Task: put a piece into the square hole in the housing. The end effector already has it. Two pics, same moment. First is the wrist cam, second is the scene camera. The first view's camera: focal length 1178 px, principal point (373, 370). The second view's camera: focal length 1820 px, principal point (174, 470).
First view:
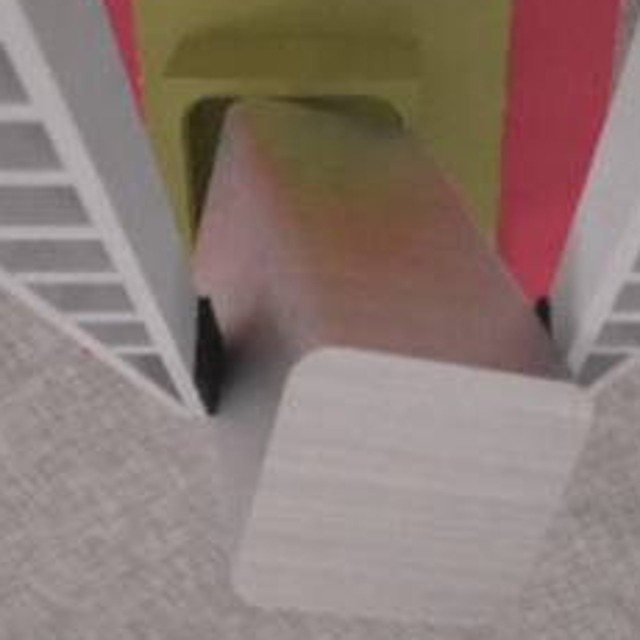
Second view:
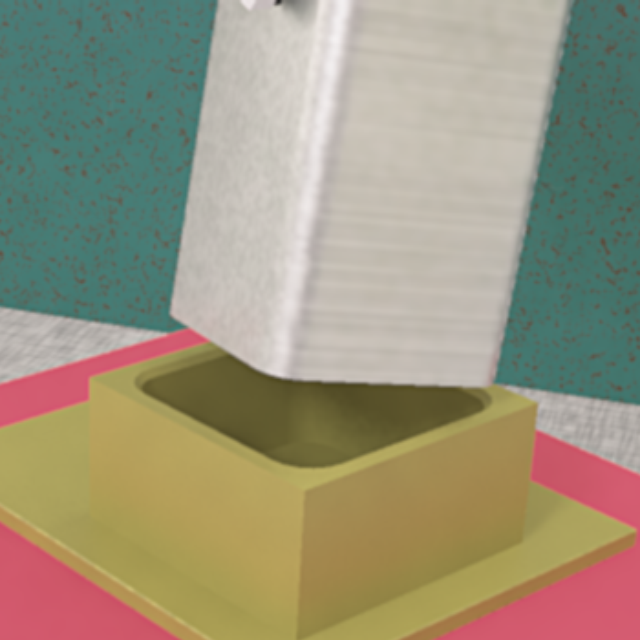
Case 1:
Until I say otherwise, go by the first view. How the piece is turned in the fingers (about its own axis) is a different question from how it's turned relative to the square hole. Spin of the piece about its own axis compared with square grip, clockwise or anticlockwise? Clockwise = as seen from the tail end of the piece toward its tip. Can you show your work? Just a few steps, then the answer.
Across its tip, its midline runs from (208, 190) to (405, 228)
Square in the fingers, that would run from (206, 217) to (409, 202)
So it's rolled about 16° clockwise
Answer: clockwise
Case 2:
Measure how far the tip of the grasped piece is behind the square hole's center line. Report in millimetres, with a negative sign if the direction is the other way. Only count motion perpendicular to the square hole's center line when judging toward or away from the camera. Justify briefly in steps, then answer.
The first view: tip at (309, 210), square hole at (294, 198)
The second view: tip at (327, 347), square hole at (312, 389)
Let g be the gap along the axis, d the offset away from the first view's camera, and s the offset to the right in the first view
s ≈ 2.9 mm
In the first view it looks 1.6 mm out along the axis: 0.43 g + 0.9 d - 0.01 s = 1.6
In the second view it looks 6.2 mm out along the axis: 0.92 g - 0.33 d + 0.22 s = 6.2
Solving: g = 5.7 mm, d = -0.9 mm
Answer: -0.9
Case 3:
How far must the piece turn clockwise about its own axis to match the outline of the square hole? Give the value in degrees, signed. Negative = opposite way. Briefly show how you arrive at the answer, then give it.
Across its tip, its midline runs from (208, 190) to (405, 228)
Matched to the square hole, that would run from (206, 218) to (409, 202)
So it's rolled about 16° clockwise
Answer: -16
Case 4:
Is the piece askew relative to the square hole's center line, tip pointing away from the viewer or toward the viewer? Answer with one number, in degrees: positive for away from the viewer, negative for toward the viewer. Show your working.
Tip at (309, 210)
50 mm back along its center line: (357, 346)
If it were straight, that would be at (285, 362)
The difference has a component of 23.1 px toward the viewer
At about 5.87 px/mm, that's 23.1 / 5.87 = 3.9 mm
Its tail end leans asin(3.9 / 50) = 4° that way, so its tip points away from the viewer
Answer: 4
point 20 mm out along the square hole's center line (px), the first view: (285, 249)
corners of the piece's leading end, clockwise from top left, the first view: (231, 90), (434, 134), (378, 315), (187, 283)
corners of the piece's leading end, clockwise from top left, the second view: (159, 308), (374, 320), (507, 388), (272, 378)
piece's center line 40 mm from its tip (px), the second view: (379, 61)
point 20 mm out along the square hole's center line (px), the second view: (319, 256)
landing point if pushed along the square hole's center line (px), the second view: (325, 383)
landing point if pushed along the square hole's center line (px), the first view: (311, 196)
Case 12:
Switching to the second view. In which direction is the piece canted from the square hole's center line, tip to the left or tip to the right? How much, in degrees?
left, 7°
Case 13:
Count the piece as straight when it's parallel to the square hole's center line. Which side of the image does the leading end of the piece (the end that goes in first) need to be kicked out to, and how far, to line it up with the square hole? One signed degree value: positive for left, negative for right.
-7°
